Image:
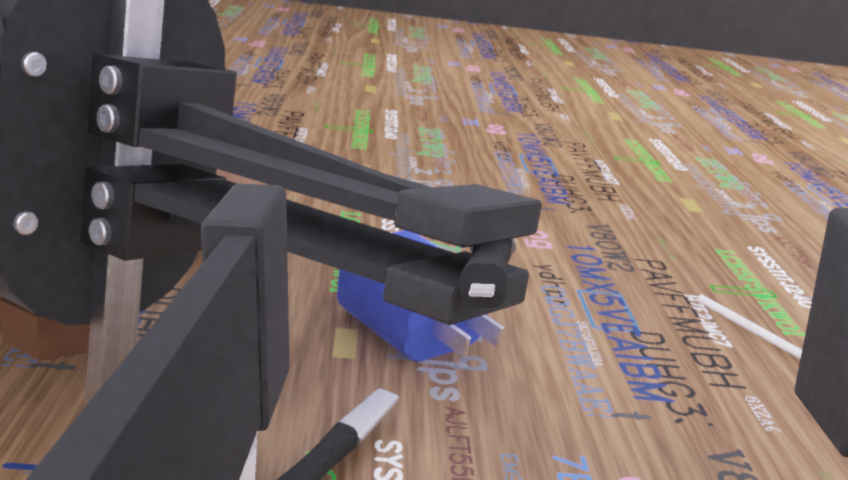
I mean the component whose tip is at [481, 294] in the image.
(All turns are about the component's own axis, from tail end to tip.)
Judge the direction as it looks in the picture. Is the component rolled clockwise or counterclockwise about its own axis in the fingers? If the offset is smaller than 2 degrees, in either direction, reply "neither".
Counterclockwise
